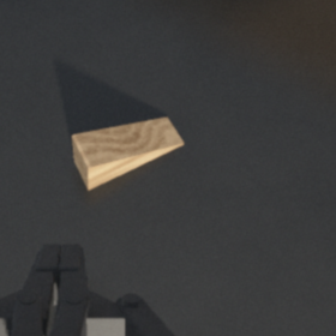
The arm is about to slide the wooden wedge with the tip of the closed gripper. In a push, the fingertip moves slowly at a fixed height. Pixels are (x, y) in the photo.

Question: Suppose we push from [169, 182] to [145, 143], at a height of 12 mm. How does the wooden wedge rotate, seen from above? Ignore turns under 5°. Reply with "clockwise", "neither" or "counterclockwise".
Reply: counterclockwise

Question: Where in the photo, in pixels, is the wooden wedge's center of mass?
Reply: [116, 151]

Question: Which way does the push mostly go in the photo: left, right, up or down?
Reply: up
